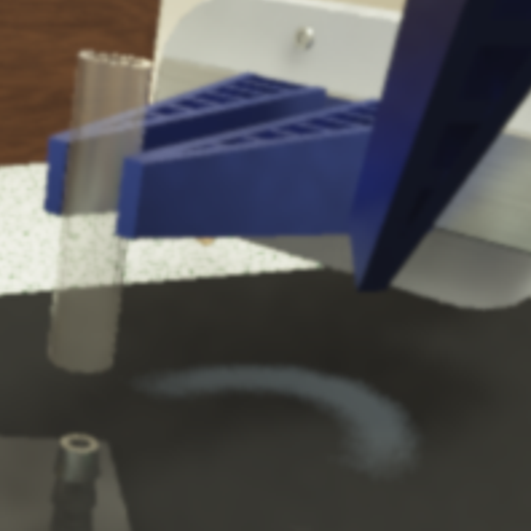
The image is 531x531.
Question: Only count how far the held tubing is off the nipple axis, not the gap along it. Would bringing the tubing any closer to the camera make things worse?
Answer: No

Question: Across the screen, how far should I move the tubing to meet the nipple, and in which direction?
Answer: 2 mm to the right

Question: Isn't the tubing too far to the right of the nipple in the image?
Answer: No
